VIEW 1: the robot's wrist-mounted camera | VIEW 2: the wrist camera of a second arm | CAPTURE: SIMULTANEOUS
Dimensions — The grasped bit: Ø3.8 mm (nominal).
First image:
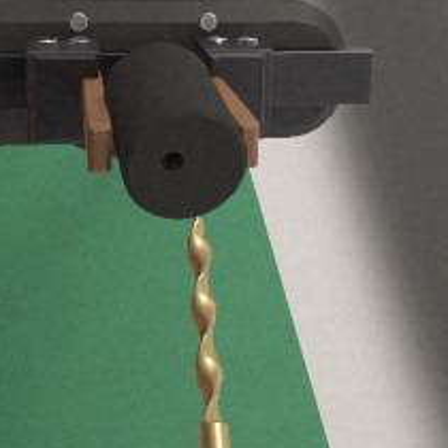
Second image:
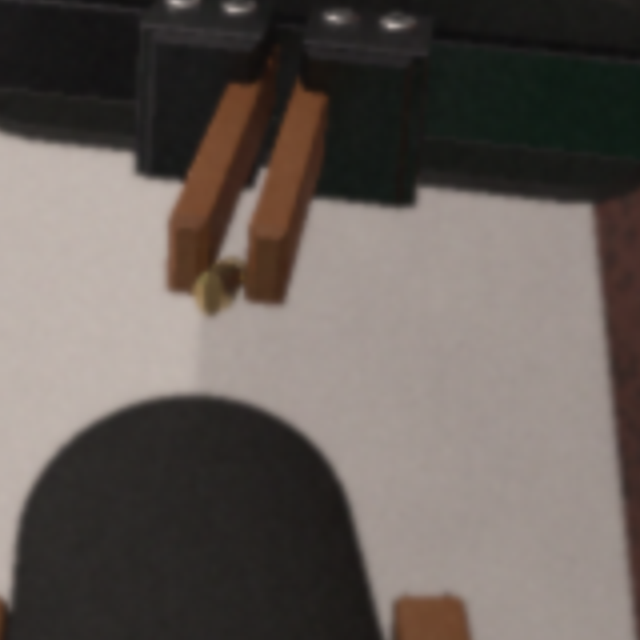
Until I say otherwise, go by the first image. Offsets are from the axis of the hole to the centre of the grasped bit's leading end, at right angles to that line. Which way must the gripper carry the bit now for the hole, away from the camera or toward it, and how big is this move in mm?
Away from the camera, 4.2 mm.
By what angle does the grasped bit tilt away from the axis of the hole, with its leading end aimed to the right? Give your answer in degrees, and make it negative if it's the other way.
+13
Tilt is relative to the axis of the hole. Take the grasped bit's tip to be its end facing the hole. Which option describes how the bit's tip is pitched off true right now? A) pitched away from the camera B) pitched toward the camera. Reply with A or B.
B
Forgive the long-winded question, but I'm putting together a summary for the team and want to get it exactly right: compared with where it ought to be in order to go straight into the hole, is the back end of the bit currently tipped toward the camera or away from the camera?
Away
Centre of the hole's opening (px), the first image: (172, 162)
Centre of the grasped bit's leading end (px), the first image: (197, 224)
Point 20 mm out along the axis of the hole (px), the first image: (193, 221)
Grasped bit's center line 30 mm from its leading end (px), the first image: (212, 416)
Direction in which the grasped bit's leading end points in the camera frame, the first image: [-0.09, -0.73, 0.67]
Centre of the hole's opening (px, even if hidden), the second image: (224, 523)
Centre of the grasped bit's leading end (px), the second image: (213, 294)
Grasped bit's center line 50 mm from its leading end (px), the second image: (230, 273)
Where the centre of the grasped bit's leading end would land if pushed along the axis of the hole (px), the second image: (238, 468)
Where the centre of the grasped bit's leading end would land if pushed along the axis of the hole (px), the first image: (168, 142)
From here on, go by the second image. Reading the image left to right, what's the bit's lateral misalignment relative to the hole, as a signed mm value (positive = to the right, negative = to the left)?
+1.4 mm
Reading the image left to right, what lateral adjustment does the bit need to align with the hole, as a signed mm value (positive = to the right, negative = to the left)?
-1.4 mm
